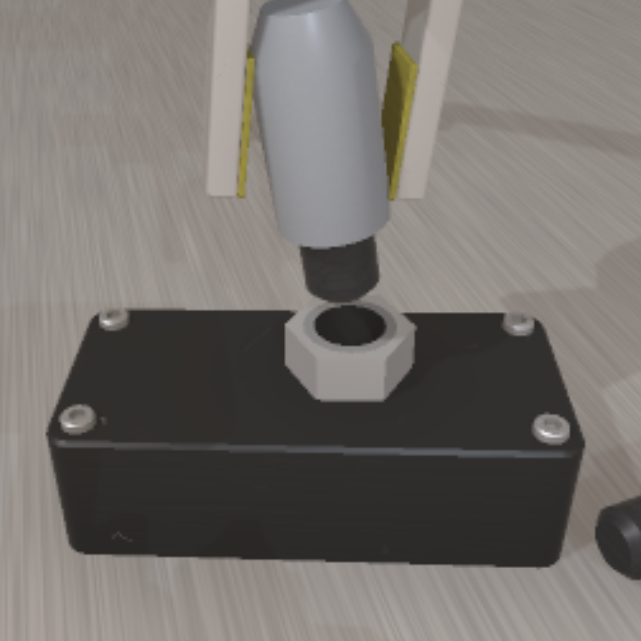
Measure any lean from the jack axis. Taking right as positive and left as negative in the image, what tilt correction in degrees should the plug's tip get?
-8°
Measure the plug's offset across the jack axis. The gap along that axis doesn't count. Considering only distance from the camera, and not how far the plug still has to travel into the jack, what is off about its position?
It is too close to the camera
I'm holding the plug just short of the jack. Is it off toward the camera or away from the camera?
It's off toward the camera.
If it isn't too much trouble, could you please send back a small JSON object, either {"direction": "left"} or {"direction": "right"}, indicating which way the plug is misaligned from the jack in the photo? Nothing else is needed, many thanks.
{"direction": "left"}
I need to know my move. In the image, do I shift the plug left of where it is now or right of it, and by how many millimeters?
Right of it, 1.2 mm
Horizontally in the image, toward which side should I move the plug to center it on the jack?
The right.
